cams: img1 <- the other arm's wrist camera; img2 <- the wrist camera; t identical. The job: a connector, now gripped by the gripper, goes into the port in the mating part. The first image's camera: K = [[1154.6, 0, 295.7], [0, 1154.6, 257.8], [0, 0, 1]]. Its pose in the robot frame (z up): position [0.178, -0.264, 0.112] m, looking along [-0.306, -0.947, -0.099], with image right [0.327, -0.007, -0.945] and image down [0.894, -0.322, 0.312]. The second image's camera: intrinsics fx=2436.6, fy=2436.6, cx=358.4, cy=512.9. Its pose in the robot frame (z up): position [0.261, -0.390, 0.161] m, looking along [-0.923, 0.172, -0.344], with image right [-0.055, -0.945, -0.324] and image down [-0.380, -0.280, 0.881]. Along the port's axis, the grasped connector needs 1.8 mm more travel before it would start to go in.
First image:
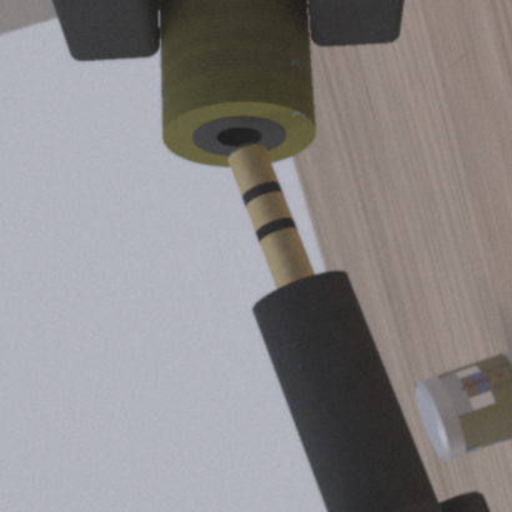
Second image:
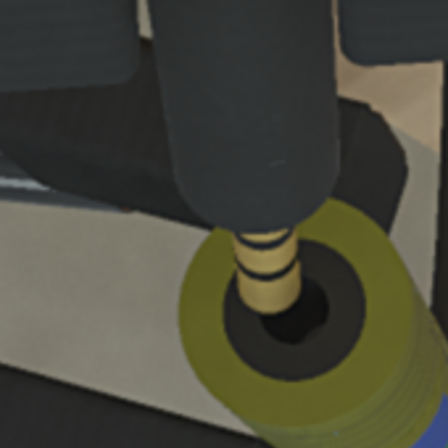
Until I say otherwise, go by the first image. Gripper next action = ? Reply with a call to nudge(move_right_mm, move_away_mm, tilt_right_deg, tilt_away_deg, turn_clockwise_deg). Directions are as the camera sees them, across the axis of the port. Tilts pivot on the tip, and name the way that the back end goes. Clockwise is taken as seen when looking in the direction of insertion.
nudge(-0.4, 1.3, -17, -1, 0)
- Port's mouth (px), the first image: (239, 136)
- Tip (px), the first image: (244, 149)
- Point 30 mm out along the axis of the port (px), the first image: (254, 472)
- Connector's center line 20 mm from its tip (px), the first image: (325, 357)
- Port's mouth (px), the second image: (294, 309)
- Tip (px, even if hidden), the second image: (270, 289)
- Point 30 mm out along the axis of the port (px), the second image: (184, 174)
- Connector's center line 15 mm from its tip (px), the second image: (255, 151)
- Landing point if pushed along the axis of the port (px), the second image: (275, 296)
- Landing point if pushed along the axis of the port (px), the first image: (243, 130)
